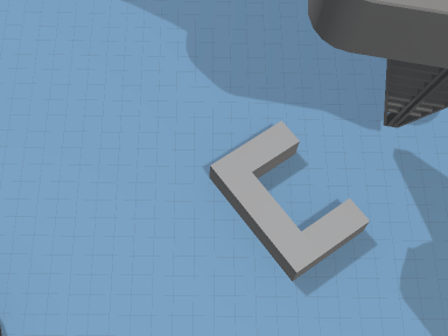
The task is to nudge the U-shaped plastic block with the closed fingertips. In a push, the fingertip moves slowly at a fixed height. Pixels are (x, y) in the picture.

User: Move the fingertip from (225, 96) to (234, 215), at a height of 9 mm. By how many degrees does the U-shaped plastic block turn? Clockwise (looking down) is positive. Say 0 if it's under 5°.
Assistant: -31
